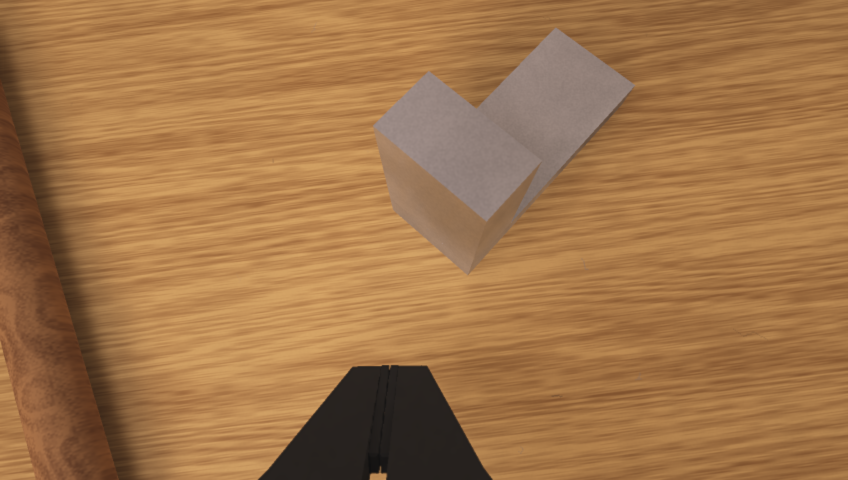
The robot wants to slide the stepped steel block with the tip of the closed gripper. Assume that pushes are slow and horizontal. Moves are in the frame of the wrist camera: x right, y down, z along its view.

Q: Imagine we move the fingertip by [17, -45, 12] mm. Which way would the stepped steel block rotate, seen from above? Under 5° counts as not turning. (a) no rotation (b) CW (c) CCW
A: a
